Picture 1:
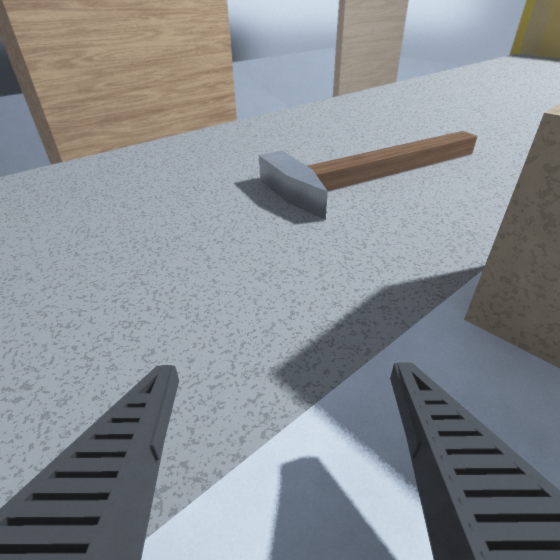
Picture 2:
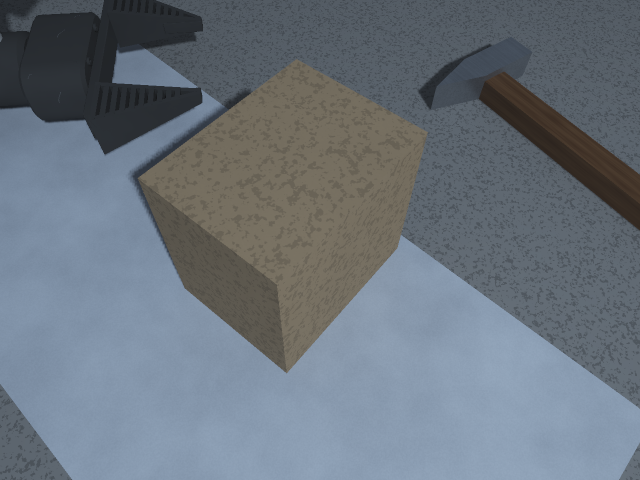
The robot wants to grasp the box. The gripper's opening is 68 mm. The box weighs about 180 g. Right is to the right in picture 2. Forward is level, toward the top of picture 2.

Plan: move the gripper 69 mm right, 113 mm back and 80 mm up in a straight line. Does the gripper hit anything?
Yes
